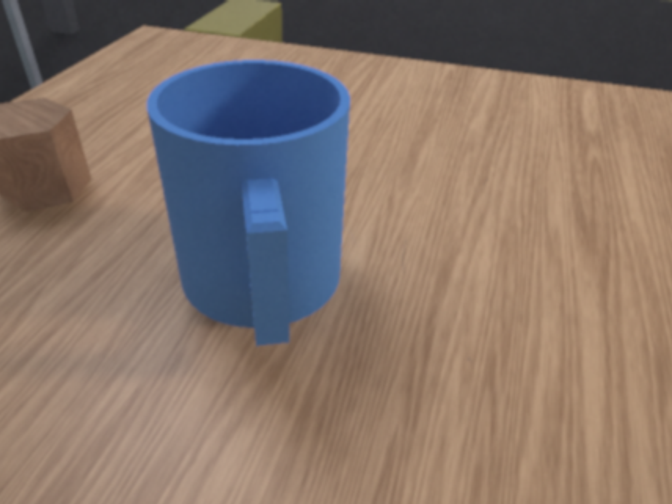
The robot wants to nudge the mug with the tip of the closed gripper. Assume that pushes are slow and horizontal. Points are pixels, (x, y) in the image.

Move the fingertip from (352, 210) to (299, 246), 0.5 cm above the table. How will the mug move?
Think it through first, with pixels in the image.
In the image, it goes mostly left.
The center of mass is at (258, 214). Projected to the push's height, it's at (261, 271).
The push's line passes through the center of mass.
Pushing left, through the center of mass, slides it with almost no turn.
Answer: It slides along with almost no turn.
